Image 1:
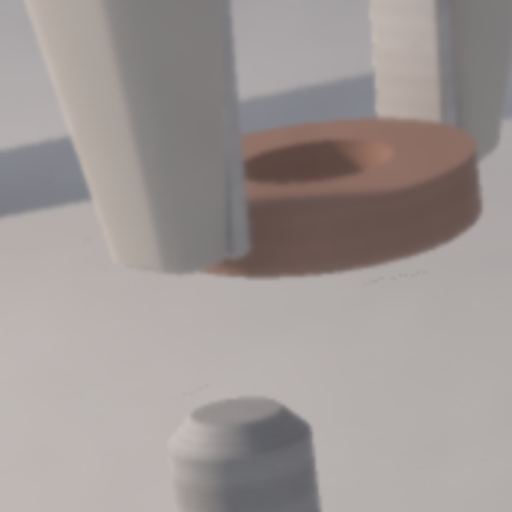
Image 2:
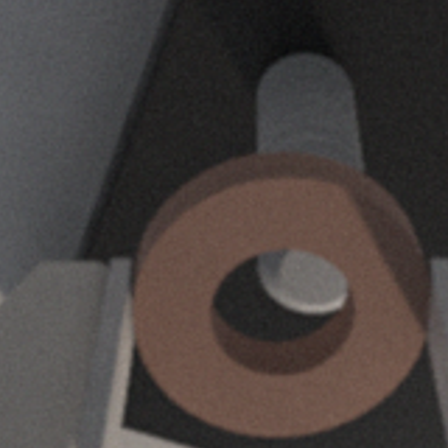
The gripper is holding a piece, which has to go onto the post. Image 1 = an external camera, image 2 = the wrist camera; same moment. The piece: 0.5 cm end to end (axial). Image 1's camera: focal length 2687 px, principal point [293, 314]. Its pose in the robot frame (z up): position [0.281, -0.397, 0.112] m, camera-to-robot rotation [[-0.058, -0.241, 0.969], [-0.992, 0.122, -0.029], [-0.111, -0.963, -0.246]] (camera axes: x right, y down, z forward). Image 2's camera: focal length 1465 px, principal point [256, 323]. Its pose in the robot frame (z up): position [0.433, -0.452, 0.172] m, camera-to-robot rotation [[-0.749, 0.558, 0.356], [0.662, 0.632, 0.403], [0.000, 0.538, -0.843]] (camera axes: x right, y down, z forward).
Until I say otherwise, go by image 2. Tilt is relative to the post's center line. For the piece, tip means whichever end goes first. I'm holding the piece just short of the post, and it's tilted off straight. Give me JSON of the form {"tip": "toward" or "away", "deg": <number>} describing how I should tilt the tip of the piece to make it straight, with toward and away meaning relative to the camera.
{"tip": "toward", "deg": 1.6}
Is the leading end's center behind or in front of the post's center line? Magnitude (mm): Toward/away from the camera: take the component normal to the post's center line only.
In front, 7.4 mm
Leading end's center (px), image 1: [322, 228]
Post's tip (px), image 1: [236, 411]
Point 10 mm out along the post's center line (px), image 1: [220, 281]
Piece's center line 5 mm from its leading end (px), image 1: [314, 162]
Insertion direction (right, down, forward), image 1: [0.11, 0.96, 0.25]
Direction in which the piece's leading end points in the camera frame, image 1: [0.12, 0.94, 0.31]
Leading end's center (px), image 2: [278, 282]
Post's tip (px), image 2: [316, 273]
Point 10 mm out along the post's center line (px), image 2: [320, 332]
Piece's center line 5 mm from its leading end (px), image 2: [282, 313]
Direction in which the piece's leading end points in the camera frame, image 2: [-0.06, -0.51, 0.86]
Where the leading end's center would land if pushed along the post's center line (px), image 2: [276, 204]
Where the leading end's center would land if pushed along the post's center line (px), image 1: [342, 405]
